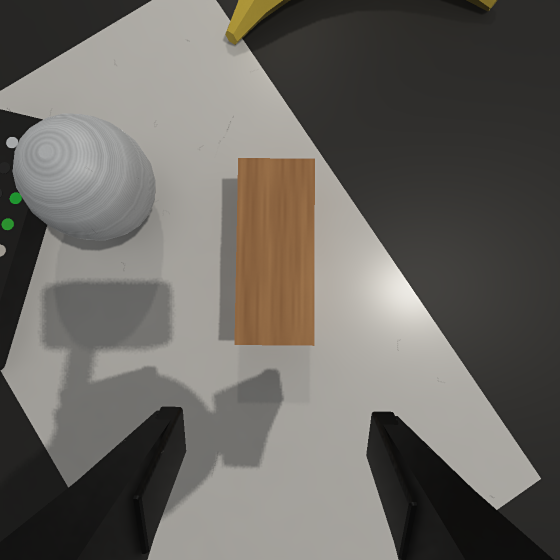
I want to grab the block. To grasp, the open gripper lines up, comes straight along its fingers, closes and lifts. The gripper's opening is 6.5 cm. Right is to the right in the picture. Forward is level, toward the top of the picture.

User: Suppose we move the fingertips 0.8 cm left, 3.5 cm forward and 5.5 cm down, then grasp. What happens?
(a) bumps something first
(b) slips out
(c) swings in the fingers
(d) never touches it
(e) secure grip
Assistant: e

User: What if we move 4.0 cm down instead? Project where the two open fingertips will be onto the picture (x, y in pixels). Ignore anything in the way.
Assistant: (211, 393) and (344, 396)

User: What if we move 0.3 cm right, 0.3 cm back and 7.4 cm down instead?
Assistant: (228, 380) and (336, 382)

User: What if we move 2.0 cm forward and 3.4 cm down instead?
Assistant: (208, 354) and (346, 358)

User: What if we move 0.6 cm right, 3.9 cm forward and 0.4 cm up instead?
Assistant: (200, 320) and (386, 324)
